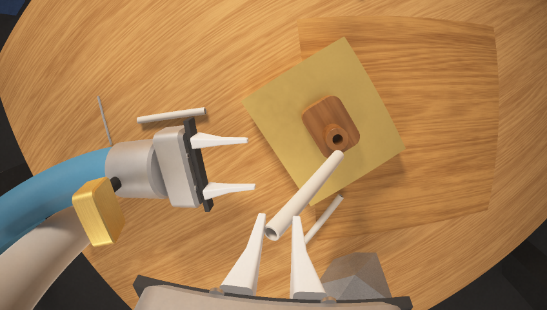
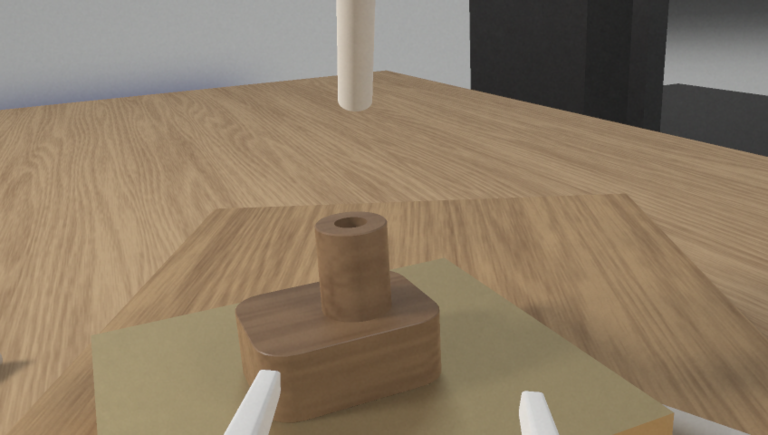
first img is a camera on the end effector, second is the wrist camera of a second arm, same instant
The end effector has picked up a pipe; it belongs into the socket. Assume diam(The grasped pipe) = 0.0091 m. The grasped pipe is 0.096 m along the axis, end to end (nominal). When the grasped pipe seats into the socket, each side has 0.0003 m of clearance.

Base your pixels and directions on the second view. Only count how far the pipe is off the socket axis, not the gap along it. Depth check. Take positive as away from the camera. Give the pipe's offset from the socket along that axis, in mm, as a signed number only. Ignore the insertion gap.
-6.9

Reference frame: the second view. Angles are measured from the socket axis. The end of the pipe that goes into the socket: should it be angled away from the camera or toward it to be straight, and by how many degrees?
Toward the camera, 30°

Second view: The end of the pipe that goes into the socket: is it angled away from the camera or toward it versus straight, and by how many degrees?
Away from the camera, 30°

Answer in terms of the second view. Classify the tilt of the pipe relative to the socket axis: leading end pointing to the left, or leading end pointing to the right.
Left
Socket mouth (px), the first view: (337,139)
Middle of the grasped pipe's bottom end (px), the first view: (338,155)
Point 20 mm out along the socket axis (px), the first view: (342,144)
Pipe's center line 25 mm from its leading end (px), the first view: (326,169)
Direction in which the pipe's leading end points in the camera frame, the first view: [0.52, -0.38, 0.77]
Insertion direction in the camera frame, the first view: [0.06, -0.26, 0.96]
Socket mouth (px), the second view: (350,222)
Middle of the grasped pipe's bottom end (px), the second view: (355,100)
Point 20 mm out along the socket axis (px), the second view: (345,155)
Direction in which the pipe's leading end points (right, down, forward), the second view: [-0.04, 0.67, 0.74]
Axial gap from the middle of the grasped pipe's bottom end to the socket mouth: 3.61 cm
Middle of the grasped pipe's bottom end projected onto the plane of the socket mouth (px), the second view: (363,229)
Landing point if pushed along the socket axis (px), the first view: (330,145)

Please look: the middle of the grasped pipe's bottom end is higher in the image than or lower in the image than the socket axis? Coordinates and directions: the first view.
Lower
